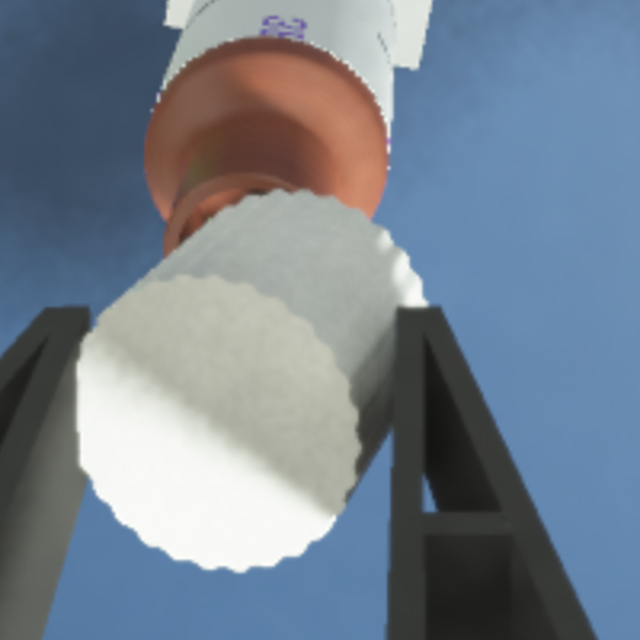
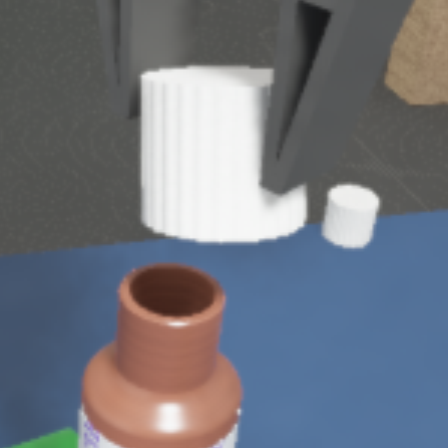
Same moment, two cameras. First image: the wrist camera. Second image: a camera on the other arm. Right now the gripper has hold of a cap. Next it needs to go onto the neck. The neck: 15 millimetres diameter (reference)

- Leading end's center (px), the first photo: (300, 318)
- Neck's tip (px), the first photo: (247, 251)
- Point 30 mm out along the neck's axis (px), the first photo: (204, 464)
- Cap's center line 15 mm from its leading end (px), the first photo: (232, 399)
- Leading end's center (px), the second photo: (223, 218)
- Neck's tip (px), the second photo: (172, 291)
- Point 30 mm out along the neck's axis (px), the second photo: (192, 98)
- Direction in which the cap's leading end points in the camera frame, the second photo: [-0.01, 0.96, 0.27]
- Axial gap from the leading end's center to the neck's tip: 14.1 mm
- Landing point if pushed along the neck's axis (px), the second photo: (211, 304)
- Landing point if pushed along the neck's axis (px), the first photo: (312, 231)

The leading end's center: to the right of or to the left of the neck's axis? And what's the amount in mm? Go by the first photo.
Right, 5.3 mm

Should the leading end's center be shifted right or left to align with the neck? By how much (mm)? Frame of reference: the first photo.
Left, 5.3 mm

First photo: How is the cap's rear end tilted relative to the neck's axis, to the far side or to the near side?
Near side

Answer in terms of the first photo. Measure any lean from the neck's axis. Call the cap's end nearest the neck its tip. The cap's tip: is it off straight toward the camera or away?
Away, by 6°.

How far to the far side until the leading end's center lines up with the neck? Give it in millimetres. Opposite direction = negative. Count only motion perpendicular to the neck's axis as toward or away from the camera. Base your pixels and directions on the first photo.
2.9

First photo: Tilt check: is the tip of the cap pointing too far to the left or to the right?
right

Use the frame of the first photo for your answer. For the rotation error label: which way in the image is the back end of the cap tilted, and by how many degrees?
Left, 16°

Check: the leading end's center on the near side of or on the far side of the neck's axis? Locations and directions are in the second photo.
Near side

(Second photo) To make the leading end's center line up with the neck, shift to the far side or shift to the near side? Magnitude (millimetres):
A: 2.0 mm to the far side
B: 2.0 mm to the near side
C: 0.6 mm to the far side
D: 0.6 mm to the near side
A
